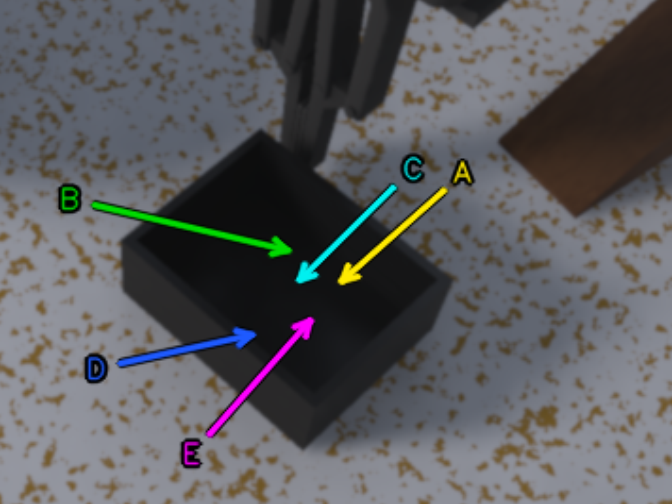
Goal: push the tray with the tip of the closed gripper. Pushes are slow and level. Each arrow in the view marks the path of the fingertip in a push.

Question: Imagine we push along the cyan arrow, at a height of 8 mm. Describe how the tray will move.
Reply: It slides along with almost no turn.
